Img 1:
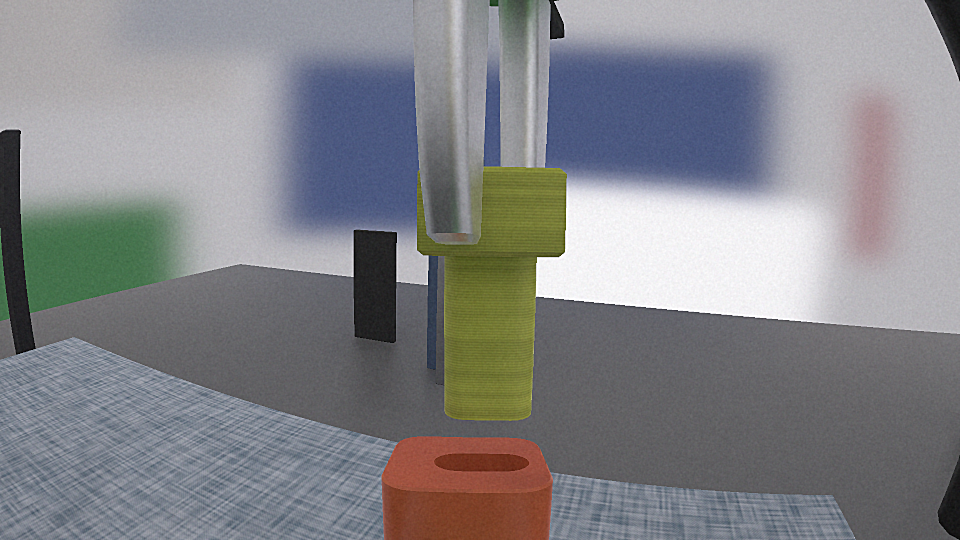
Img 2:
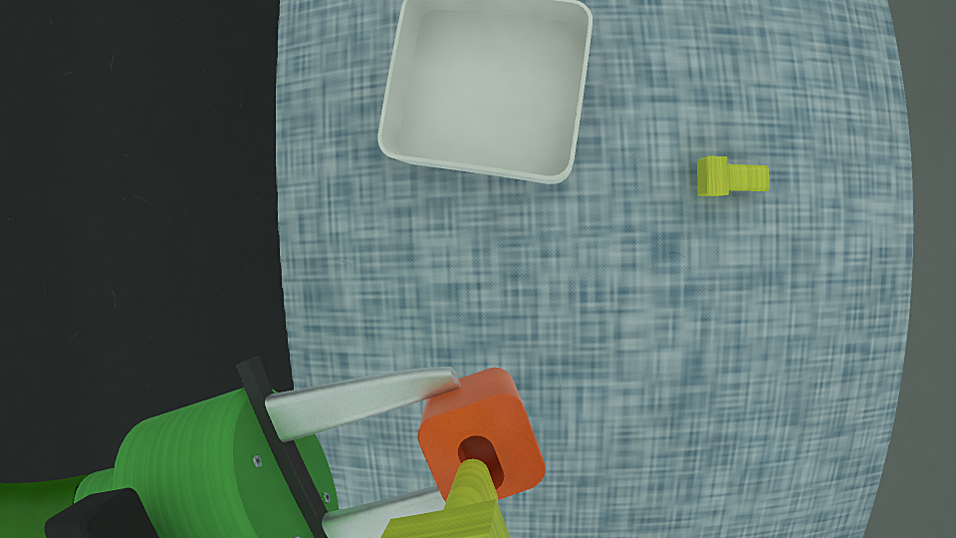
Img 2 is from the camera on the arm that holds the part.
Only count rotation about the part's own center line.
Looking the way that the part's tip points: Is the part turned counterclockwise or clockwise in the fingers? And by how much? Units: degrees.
Counterclockwise, 19.9°

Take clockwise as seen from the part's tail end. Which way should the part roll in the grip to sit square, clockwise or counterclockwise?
Clockwise

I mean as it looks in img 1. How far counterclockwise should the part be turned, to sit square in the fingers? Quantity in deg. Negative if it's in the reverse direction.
-19.9
